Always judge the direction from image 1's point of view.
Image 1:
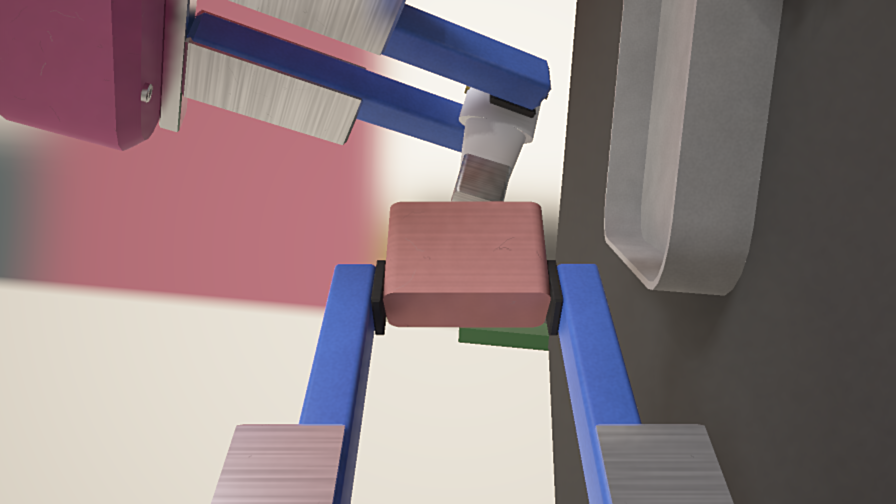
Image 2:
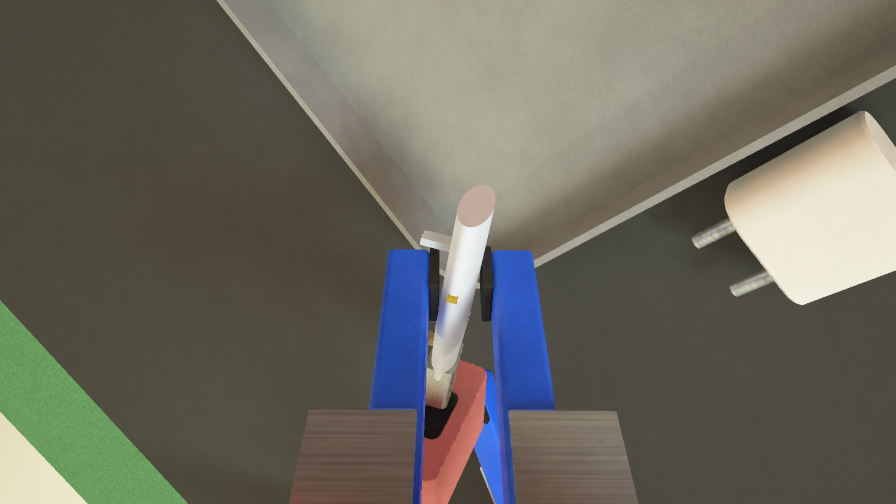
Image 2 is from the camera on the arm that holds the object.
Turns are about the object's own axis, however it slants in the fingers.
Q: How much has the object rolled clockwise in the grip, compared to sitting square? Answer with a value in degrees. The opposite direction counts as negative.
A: -12.7

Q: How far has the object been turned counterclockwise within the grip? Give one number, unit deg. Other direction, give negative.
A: 12.7
